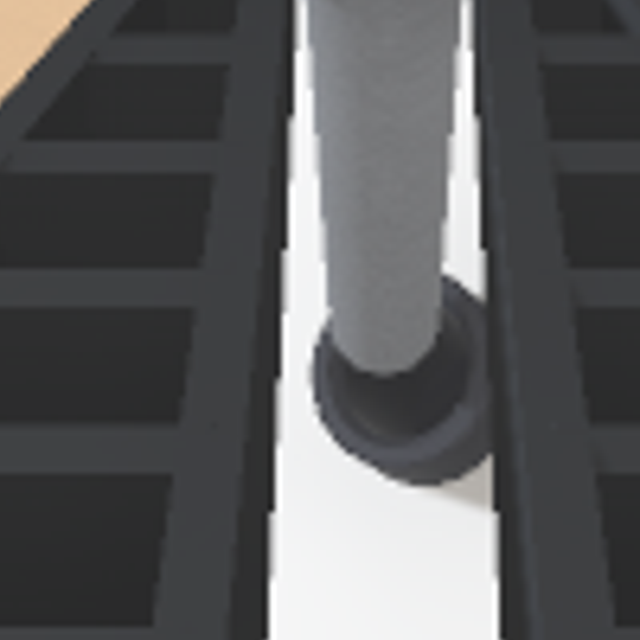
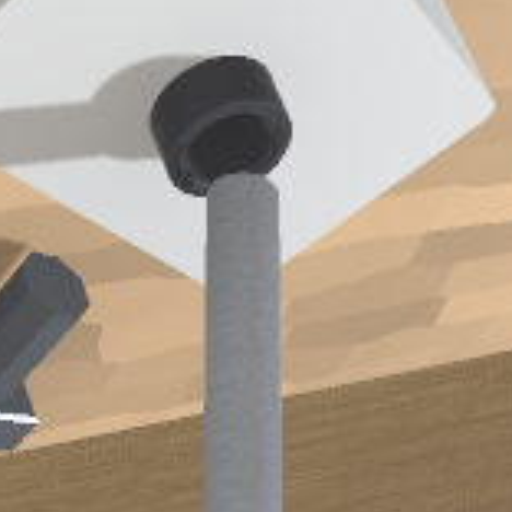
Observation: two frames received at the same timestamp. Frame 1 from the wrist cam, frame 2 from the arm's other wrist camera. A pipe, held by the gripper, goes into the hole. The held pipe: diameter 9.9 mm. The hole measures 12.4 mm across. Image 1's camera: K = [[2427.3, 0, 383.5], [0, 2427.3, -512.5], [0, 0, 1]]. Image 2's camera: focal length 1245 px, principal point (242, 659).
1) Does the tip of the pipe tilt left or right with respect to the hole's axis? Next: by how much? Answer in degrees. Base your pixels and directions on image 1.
20 degrees left
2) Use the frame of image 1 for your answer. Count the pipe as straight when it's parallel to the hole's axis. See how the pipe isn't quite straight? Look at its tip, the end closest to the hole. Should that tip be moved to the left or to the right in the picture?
Right
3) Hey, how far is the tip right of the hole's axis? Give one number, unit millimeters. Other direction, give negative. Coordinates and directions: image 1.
0.1
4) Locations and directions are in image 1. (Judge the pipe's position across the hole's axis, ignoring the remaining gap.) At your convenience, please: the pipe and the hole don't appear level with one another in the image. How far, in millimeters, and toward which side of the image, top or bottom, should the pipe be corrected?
Toward the bottom, 3.0 mm
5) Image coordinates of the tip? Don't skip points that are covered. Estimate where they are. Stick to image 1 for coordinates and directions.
(384, 317)
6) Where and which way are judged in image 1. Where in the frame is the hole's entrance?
(401, 364)
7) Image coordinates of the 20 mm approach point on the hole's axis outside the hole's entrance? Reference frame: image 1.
(322, 307)
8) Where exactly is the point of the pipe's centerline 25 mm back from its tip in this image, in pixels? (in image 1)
(384, 237)
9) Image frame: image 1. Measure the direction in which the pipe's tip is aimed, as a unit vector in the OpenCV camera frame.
[0.00, 0.54, 0.84]
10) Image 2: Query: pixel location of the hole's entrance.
(231, 152)
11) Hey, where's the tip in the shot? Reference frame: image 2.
(242, 197)
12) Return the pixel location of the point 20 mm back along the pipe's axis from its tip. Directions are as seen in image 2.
(242, 327)
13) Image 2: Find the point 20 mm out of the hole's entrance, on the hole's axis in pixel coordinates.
(282, 275)
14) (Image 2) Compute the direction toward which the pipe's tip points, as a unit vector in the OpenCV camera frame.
[0.00, -0.96, 0.30]
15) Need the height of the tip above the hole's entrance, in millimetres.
5.0
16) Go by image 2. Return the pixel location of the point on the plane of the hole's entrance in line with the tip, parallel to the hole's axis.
(230, 167)
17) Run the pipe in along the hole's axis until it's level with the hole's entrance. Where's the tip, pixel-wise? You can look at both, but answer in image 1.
(402, 330)
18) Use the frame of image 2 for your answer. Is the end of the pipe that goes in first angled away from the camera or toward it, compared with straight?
away
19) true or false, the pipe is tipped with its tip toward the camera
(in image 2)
false
